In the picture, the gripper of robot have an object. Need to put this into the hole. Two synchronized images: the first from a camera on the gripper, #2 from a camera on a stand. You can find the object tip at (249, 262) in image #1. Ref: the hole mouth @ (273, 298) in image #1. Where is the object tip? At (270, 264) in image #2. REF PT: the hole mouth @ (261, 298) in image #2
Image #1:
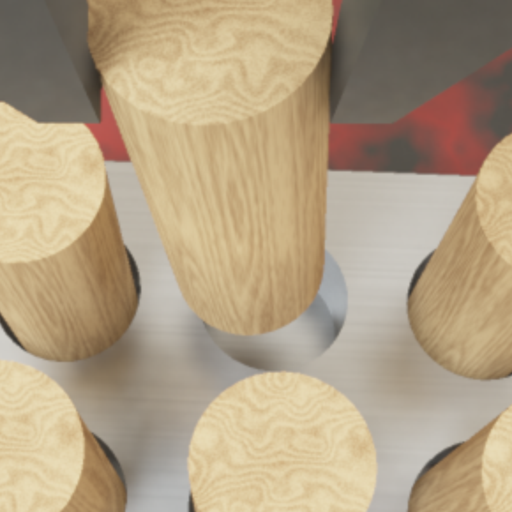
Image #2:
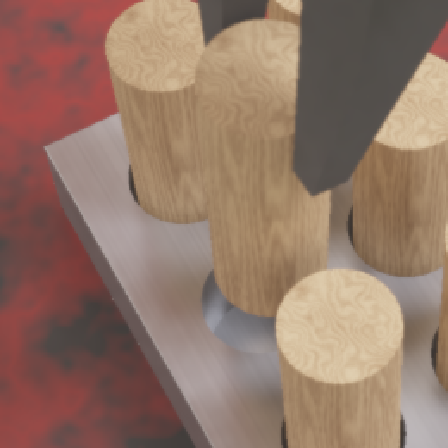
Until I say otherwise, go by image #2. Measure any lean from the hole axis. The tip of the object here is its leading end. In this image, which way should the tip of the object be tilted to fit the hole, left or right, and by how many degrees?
Right, 2 degrees
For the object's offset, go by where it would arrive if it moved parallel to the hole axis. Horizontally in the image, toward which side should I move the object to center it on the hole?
The left.
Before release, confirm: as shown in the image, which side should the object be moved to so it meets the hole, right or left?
Left
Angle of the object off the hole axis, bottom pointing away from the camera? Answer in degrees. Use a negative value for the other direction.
+4
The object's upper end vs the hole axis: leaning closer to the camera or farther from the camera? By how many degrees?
Closer, 4°
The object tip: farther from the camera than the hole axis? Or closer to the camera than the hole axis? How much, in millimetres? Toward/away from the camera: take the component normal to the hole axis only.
Closer, 4.5 mm
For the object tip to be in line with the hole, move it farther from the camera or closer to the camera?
Farther
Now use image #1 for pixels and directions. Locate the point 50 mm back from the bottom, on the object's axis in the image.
(230, 149)
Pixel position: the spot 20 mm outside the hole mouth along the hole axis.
(278, 267)
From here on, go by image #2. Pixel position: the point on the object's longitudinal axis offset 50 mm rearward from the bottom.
(267, 165)
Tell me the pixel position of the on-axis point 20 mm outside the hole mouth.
(256, 259)
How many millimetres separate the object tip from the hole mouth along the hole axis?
25.5 mm
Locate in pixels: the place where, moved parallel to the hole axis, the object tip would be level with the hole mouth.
(275, 313)
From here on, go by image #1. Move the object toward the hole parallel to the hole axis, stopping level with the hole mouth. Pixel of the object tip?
(246, 302)
